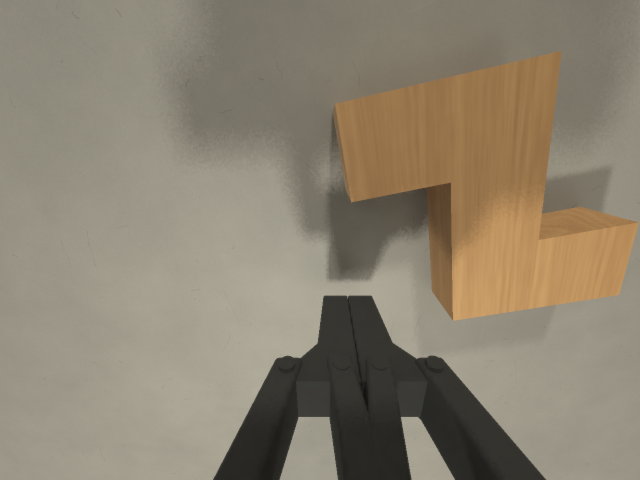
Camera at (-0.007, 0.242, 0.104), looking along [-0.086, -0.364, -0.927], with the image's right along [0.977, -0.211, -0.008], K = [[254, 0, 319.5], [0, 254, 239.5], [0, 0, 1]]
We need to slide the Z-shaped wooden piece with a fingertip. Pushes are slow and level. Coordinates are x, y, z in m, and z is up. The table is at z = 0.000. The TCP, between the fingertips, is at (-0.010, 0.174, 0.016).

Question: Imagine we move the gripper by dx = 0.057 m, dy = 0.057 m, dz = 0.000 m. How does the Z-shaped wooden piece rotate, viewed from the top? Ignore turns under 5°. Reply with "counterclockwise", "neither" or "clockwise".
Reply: clockwise

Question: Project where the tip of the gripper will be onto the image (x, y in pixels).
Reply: (492, 136)

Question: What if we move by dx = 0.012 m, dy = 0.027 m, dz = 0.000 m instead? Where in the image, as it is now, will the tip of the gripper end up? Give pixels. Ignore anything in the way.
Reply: (365, 247)

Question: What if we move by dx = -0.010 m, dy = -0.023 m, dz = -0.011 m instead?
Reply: (332, 336)

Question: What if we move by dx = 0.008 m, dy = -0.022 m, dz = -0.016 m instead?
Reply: (367, 322)

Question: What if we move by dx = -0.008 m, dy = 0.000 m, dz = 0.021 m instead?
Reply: (330, 352)

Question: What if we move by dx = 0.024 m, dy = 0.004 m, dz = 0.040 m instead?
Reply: (449, 378)

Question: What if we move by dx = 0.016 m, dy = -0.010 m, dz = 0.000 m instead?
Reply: (388, 323)
